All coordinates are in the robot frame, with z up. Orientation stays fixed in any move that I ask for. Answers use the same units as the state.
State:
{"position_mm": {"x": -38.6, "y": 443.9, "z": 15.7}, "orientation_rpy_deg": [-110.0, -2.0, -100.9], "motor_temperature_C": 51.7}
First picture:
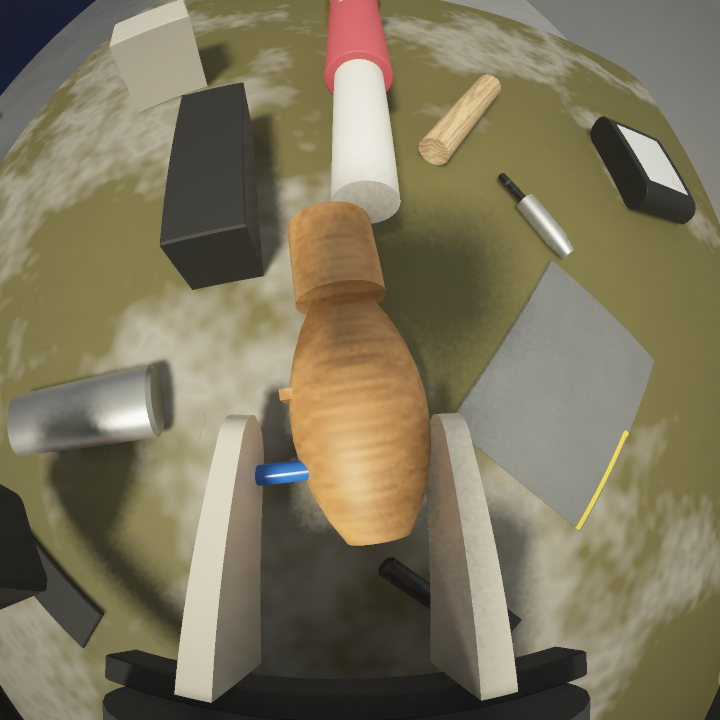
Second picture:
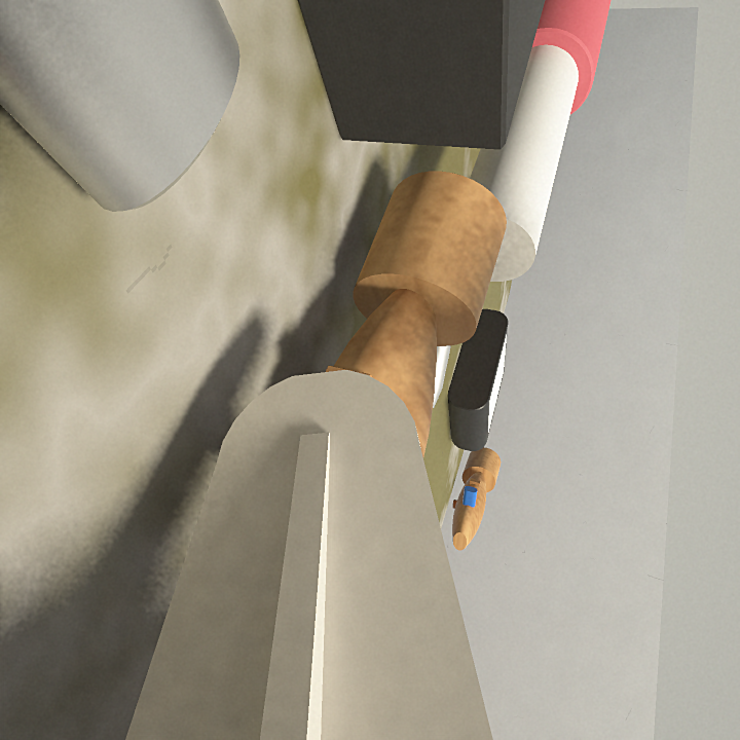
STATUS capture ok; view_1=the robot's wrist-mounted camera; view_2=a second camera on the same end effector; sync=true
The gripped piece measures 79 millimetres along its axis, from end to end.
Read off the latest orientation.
[-110.0, -2.0, -100.9]
